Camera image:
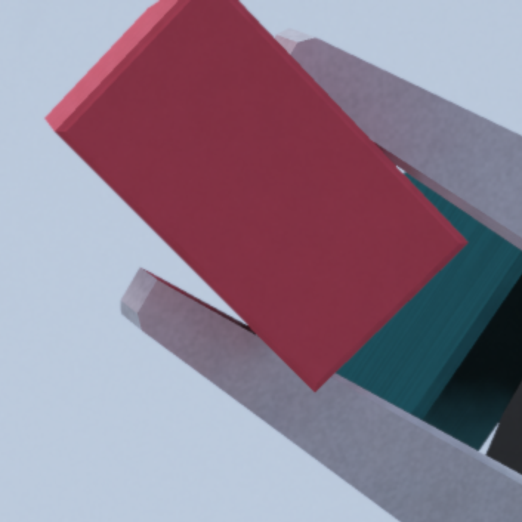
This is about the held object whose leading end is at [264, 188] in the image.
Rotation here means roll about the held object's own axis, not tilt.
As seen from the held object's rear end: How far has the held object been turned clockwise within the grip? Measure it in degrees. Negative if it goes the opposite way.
-14
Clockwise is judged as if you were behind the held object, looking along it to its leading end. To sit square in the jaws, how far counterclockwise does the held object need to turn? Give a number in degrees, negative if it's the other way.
-14
